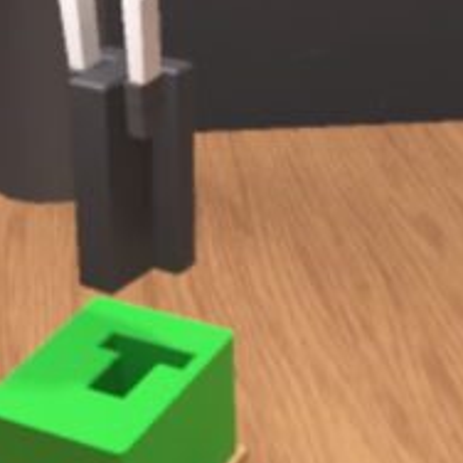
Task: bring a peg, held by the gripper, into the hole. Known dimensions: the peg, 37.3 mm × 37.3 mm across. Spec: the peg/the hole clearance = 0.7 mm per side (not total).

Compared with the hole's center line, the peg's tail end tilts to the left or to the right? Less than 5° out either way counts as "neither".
neither

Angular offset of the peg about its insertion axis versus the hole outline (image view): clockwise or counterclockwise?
clockwise

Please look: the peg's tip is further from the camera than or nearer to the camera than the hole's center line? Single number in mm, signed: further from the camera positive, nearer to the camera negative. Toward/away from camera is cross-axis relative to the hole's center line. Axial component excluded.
+0.3

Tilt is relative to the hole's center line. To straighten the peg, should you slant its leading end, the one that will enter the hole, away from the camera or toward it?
away

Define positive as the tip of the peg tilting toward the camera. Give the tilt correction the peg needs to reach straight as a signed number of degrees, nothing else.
-4

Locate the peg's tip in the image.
[126, 273]

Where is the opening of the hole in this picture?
[130, 366]

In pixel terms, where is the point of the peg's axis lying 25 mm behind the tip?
[123, 211]

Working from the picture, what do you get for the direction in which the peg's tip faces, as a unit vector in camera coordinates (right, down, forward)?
[0.01, 0.84, 0.54]

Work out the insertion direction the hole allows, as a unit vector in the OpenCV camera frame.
[0.05, 0.79, 0.61]

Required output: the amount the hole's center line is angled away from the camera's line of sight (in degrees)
56

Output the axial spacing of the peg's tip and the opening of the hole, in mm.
41.4

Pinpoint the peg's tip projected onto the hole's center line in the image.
[122, 274]

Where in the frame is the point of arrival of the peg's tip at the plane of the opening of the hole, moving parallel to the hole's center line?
[133, 365]

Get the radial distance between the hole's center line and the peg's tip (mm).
1.5

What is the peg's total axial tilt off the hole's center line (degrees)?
5
